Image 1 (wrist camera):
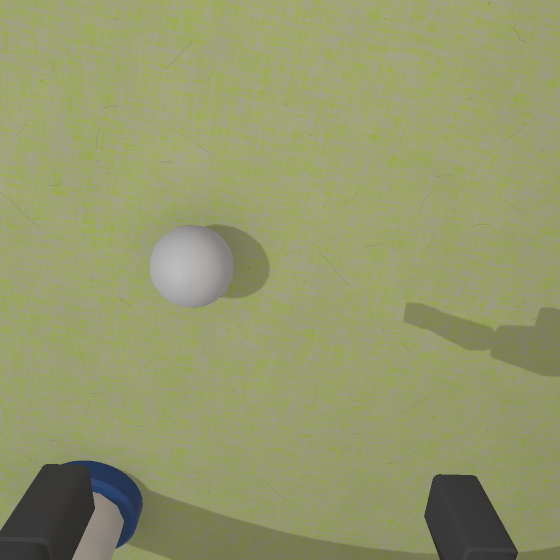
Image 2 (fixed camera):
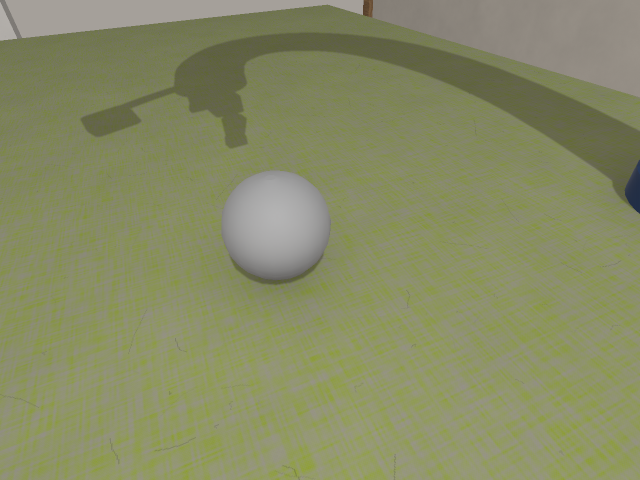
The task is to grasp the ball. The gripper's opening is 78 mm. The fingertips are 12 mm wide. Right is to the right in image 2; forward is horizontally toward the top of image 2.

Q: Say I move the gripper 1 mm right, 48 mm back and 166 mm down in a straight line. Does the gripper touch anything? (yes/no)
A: no
